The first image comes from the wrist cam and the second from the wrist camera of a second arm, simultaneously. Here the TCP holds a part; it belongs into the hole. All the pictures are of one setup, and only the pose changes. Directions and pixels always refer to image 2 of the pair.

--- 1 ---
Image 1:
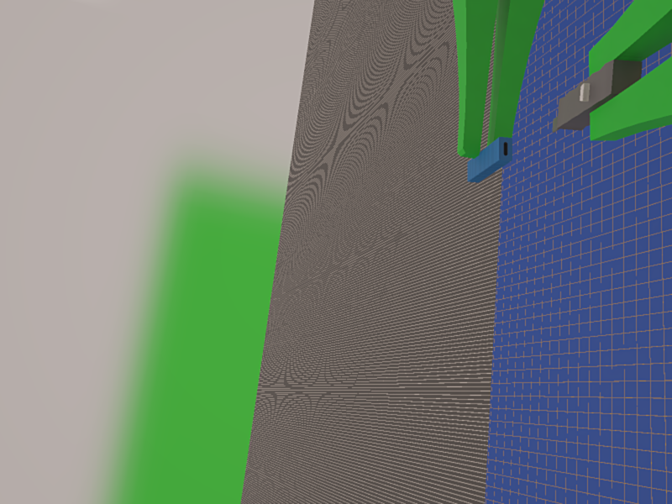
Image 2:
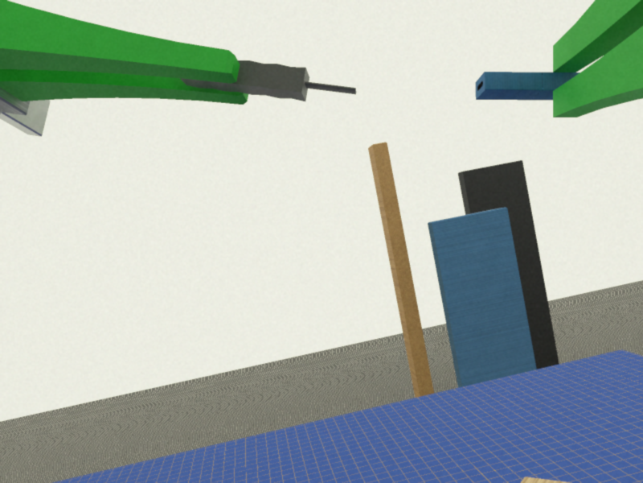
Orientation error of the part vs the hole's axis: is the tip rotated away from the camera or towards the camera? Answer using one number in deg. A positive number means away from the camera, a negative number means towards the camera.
-10
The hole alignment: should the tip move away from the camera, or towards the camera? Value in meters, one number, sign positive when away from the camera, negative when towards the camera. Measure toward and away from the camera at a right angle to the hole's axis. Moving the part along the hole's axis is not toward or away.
-0.002
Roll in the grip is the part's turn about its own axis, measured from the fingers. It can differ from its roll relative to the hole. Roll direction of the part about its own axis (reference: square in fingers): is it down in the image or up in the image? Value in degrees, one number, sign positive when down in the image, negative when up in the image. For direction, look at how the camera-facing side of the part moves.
5
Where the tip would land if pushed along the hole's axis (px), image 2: x=476, y=92

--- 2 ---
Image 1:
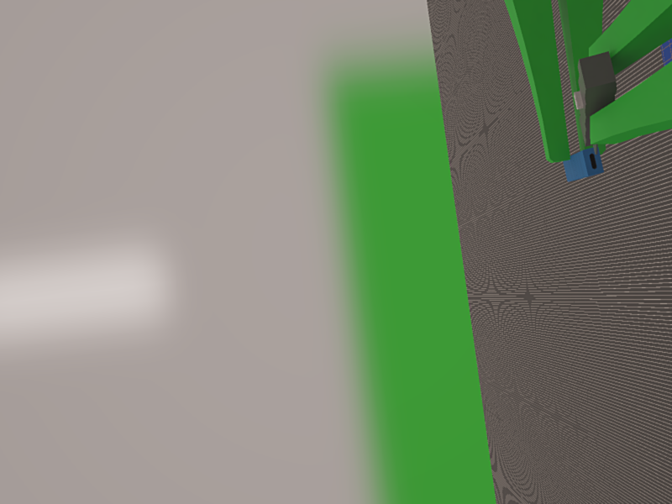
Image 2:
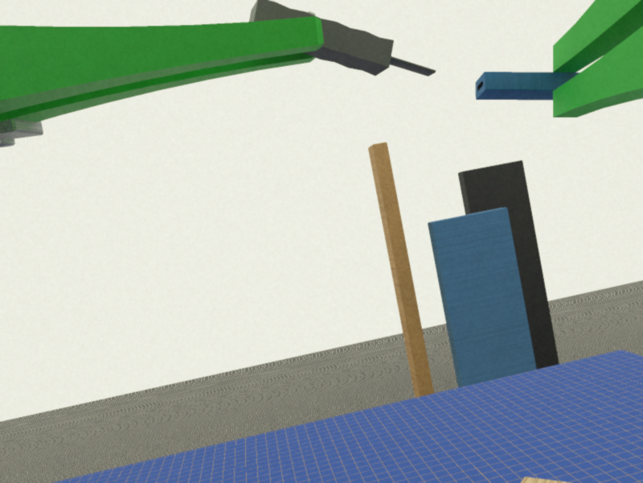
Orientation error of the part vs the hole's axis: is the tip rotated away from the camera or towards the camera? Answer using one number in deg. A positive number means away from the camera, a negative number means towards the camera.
14
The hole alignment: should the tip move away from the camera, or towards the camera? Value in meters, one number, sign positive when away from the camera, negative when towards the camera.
0.002
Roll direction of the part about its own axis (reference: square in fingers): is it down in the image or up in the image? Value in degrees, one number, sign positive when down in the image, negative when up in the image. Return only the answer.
-10
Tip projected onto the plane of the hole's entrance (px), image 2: x=483, y=73

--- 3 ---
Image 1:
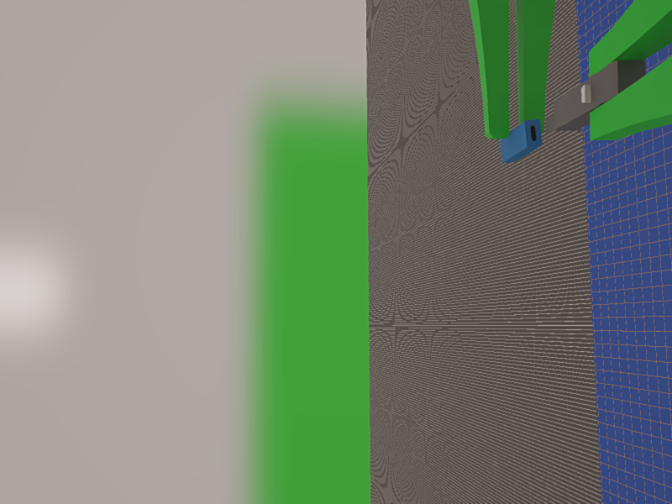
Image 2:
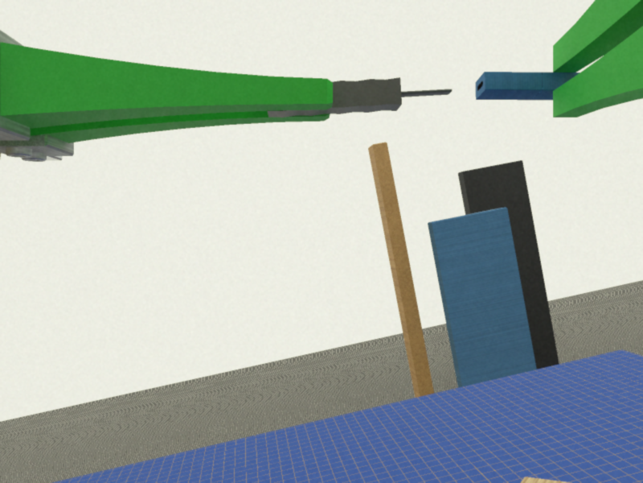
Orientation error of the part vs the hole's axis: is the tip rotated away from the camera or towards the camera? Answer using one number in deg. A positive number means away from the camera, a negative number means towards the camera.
1
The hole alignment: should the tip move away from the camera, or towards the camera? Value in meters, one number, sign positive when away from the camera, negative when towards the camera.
0.000
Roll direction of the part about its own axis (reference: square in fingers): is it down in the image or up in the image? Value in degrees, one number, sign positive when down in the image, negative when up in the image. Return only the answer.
0
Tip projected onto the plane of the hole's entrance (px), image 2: x=480, y=92

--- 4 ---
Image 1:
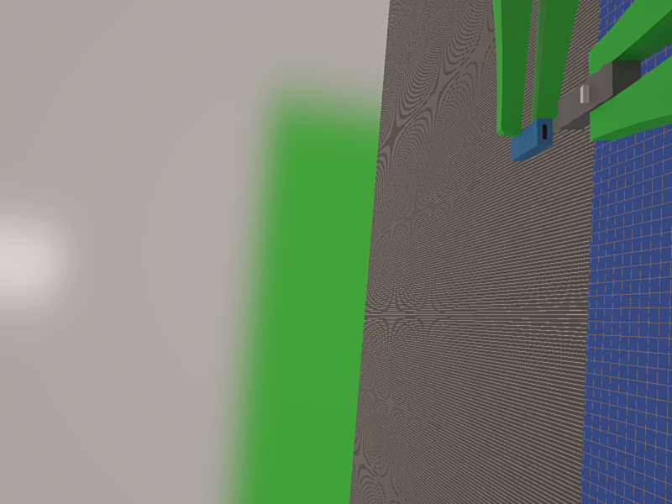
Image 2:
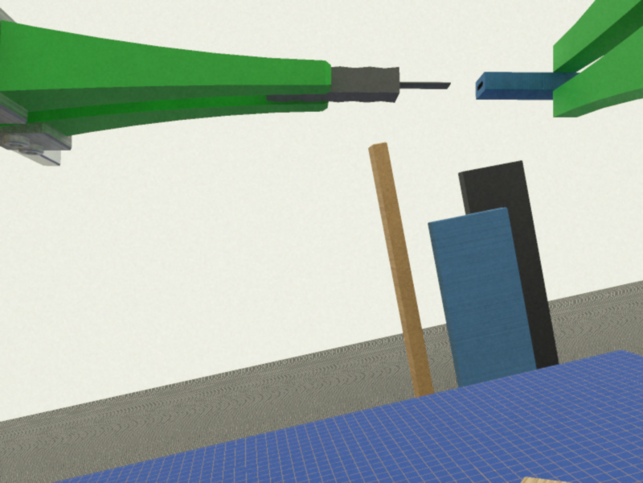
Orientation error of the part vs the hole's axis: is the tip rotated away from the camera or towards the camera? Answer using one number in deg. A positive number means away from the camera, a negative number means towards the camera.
0
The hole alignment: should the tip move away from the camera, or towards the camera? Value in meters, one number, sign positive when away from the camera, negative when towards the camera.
0.000
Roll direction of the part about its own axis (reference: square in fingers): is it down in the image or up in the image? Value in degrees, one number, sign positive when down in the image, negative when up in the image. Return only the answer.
0
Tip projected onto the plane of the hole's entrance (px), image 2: x=480, y=85
